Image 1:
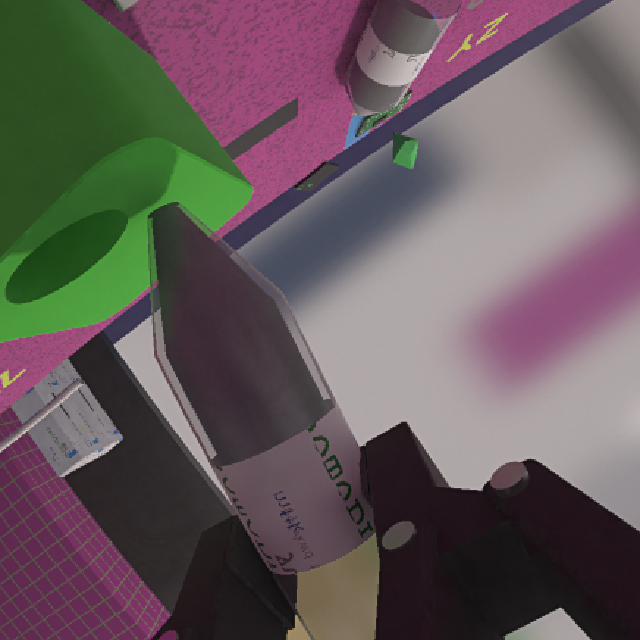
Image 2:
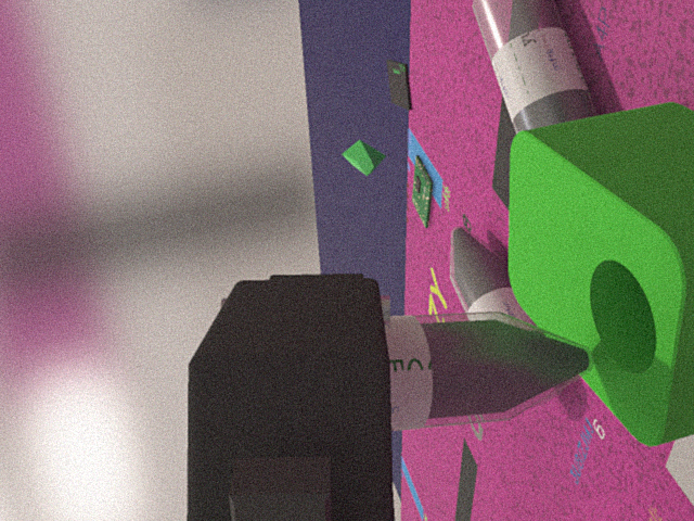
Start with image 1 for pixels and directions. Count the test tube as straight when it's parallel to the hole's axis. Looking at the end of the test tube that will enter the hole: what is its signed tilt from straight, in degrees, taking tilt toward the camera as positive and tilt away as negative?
6°
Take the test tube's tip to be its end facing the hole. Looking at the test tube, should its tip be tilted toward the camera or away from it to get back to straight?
away
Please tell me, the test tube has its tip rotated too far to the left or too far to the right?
Too far to the right.
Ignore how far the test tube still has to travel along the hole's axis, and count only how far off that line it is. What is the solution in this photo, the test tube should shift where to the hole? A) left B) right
A
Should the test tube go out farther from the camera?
No
